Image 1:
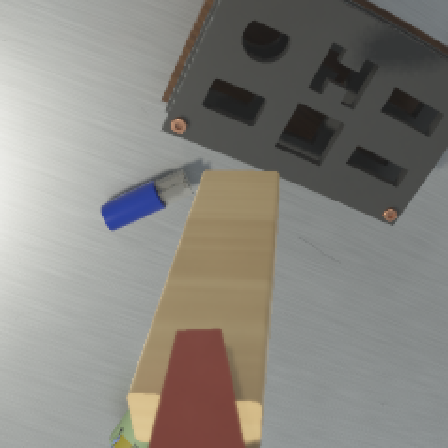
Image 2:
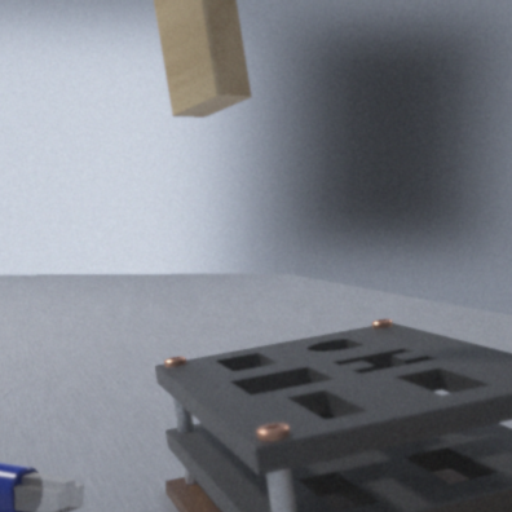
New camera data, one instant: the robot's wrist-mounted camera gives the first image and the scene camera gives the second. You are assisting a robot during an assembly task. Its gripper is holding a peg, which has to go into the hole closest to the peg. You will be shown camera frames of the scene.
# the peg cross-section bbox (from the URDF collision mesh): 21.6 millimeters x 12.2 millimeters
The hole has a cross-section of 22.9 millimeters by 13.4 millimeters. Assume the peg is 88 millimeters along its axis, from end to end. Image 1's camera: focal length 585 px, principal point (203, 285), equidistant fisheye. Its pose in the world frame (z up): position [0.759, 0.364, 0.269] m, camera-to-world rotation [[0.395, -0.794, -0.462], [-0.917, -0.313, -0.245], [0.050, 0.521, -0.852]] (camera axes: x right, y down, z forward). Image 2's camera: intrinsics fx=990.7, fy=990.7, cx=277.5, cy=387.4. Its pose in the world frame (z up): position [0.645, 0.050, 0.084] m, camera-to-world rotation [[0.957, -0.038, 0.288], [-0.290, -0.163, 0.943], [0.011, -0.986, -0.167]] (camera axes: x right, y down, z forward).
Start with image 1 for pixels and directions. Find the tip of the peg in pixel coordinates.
(241, 190)
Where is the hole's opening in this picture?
(234, 102)
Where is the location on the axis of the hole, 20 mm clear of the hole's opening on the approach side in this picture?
(236, 122)
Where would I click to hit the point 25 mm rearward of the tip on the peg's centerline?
(232, 233)
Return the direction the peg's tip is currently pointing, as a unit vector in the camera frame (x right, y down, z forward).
[0.14, -0.57, 0.81]
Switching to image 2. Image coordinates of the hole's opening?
(246, 361)
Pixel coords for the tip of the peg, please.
(211, 106)
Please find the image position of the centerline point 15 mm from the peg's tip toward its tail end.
(202, 51)
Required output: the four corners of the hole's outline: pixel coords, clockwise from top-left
(214, 360), (257, 352), (280, 363), (233, 372)
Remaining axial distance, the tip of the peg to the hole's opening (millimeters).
71.1 mm
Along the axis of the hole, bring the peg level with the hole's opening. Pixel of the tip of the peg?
(247, 360)
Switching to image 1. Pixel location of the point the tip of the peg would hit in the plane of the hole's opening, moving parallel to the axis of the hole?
(233, 100)
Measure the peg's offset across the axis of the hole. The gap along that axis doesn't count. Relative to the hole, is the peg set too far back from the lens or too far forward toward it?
Too far forward toward the lens, 1.2 mm.
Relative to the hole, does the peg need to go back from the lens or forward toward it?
Back from the lens, 1.2 mm.
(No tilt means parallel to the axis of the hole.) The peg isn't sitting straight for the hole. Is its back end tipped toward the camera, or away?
Toward
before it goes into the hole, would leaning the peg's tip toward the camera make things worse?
no
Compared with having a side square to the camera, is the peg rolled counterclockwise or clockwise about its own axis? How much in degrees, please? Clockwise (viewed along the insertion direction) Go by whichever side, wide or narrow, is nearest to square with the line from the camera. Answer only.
11 degrees counterclockwise
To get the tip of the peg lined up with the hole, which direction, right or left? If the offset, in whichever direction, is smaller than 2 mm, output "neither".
neither
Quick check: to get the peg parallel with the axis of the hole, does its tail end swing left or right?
right
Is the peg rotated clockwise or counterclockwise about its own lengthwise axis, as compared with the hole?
counterclockwise
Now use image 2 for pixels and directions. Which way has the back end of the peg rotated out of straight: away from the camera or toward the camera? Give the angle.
Away from the camera, 9°
